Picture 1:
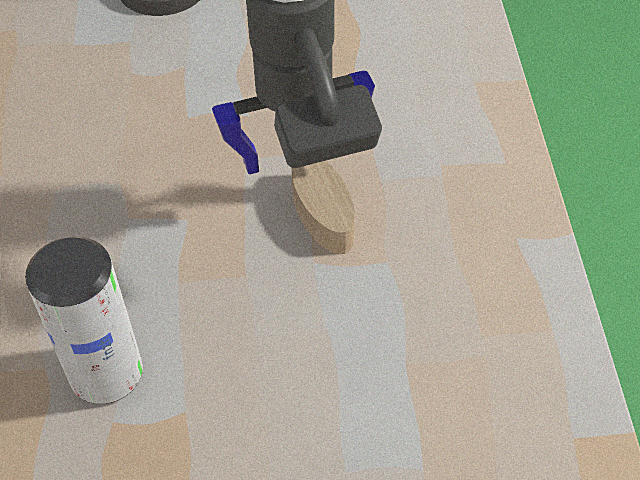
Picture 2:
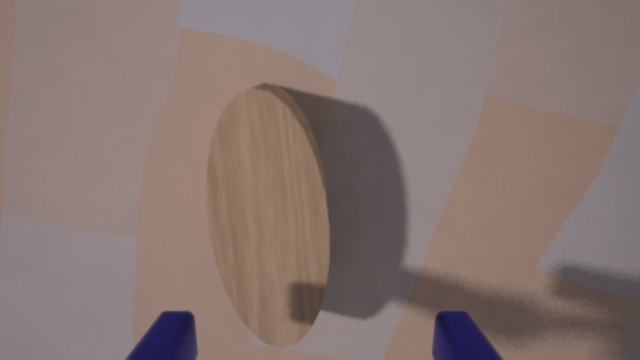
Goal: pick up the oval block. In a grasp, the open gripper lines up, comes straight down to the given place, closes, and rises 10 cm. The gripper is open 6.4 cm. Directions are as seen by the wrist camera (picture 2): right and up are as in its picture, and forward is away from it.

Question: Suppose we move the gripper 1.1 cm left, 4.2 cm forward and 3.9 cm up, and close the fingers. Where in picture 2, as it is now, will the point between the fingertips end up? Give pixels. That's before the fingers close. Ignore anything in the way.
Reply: (286, 188)

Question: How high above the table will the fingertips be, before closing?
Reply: 0.5 cm

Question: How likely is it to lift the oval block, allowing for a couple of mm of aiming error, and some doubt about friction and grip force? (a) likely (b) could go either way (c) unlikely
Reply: a
